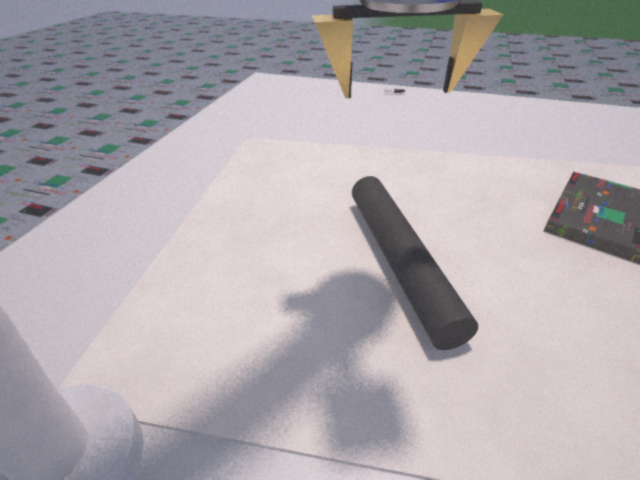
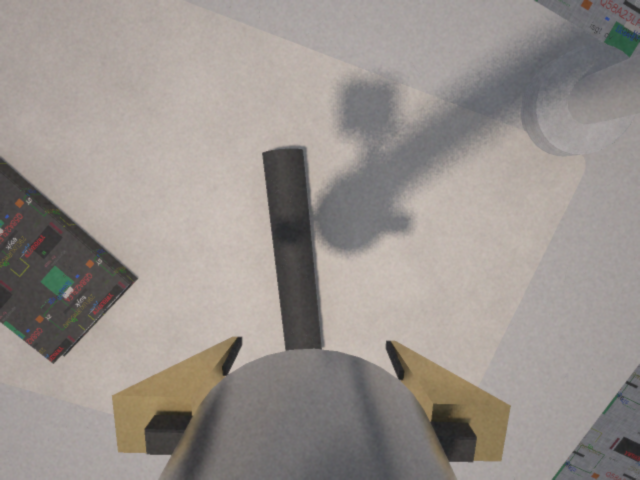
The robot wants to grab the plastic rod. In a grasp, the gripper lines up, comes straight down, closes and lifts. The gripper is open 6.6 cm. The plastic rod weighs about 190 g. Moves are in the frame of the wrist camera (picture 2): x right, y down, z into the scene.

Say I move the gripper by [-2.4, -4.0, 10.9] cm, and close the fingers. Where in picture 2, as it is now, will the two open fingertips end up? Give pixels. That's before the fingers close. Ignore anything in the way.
[248, 247] and [327, 249]

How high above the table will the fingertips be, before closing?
4.7 cm

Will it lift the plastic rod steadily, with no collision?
No
